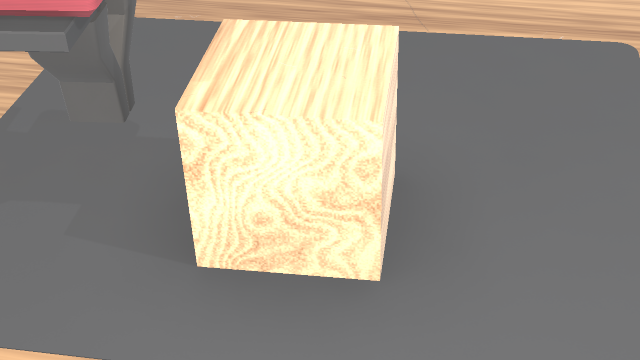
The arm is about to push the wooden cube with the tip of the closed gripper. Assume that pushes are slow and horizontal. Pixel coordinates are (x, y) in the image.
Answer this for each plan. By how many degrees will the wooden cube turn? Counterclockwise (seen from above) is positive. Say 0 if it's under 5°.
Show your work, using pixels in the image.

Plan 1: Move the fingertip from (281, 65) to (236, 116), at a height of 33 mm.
Center of mass: (299, 145)
Looking along the push, its line passes 27 mm right of the center of mass.
Pushing on the right turns it counterclockwise.
Answer: 33
